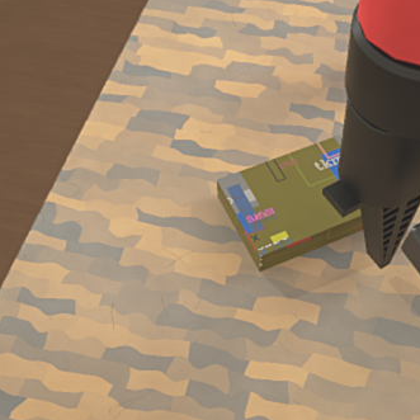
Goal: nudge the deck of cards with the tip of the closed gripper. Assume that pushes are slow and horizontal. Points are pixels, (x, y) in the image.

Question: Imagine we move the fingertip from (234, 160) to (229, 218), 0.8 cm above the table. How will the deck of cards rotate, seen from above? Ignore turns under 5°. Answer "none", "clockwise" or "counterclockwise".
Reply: counterclockwise
